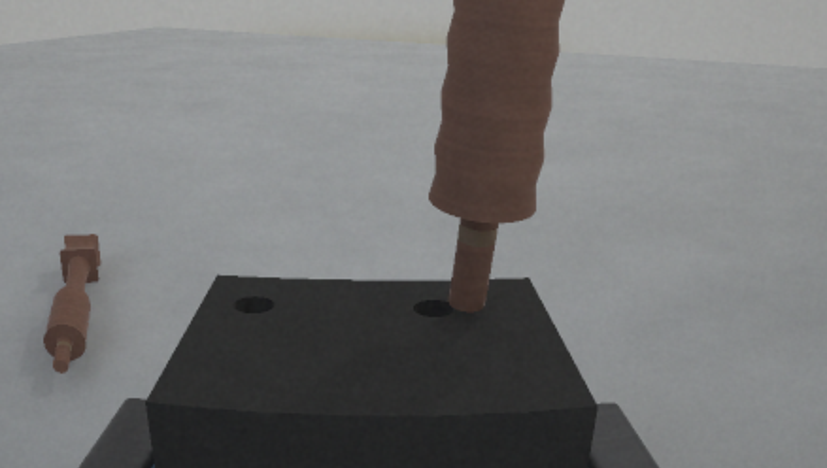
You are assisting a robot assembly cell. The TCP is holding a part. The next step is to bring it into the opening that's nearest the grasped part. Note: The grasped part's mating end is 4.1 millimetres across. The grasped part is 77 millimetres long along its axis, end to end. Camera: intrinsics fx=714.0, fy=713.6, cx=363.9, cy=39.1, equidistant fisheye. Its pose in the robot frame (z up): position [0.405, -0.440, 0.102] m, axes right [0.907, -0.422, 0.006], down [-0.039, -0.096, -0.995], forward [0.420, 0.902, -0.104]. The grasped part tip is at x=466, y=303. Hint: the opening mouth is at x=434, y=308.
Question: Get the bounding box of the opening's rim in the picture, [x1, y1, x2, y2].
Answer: [413, 299, 455, 317]

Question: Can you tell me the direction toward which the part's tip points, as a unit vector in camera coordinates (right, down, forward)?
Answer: [-0.09, 0.99, 0.14]

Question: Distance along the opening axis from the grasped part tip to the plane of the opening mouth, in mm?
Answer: 1.2 mm

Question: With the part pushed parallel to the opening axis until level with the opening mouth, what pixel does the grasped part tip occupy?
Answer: x=465, y=312

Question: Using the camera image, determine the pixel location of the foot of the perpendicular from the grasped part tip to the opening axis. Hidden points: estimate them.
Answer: x=434, y=299

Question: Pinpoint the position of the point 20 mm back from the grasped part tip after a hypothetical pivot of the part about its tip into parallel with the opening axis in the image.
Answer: x=473, y=126

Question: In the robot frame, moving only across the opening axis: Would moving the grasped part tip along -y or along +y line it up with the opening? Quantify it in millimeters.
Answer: 2.7 mm +y

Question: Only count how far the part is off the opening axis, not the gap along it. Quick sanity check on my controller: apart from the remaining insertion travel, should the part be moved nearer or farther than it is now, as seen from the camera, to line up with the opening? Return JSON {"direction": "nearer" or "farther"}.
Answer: {"direction": "farther"}

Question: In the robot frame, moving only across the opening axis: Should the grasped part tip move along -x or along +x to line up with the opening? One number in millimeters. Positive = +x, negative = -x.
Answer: -2.5

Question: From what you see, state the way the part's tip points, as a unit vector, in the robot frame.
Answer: [-0.06, 0.07, -1.00]

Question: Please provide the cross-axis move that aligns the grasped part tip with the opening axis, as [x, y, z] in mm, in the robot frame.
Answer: [-2.5, 2.7, -0.1]

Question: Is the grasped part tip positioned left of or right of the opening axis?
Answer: Right

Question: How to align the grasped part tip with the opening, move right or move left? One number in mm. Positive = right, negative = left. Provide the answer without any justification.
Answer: -3.6

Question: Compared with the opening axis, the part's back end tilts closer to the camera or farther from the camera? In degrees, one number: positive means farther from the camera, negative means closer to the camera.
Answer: -4

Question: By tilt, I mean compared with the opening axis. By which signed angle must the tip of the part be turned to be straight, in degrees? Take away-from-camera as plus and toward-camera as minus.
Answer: -4°

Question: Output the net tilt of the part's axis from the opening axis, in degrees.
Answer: 7
